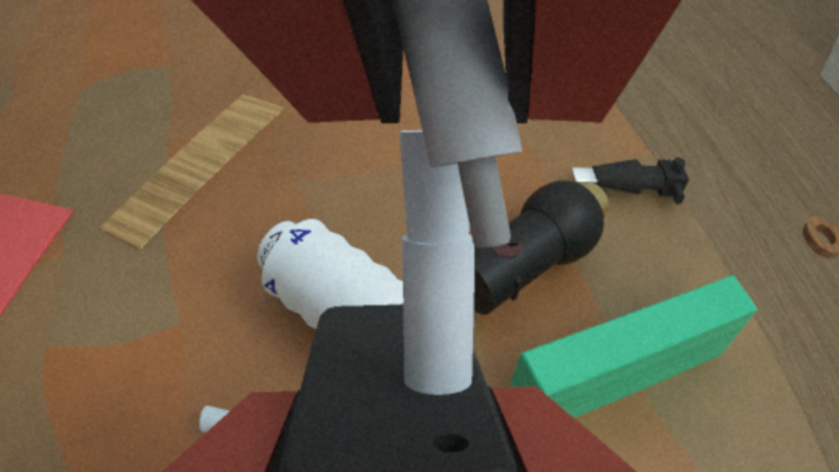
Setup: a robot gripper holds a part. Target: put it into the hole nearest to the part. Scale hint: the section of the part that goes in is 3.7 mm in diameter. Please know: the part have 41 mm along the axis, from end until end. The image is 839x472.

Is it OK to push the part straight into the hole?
No. Tilt the part's back end 11° right and 5° toward the camera, pivoting on its tip. Move the part 3.8 mm left. Then push it straight in.
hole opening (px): (450, 443)
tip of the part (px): (492, 244)
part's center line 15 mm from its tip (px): (461, 92)
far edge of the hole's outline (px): (451, 434)
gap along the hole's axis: 21.8 mm
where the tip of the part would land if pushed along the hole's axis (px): (485, 443)
